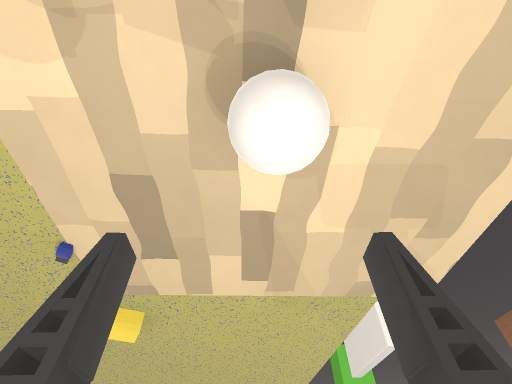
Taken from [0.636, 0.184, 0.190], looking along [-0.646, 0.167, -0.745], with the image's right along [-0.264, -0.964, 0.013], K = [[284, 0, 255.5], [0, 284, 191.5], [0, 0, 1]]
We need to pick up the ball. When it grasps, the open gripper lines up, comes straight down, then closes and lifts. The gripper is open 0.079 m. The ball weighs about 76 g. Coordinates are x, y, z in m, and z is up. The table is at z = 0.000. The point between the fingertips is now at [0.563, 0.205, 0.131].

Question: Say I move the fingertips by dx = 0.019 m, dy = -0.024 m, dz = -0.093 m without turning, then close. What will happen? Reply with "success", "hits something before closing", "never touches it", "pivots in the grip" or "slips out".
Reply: slips out
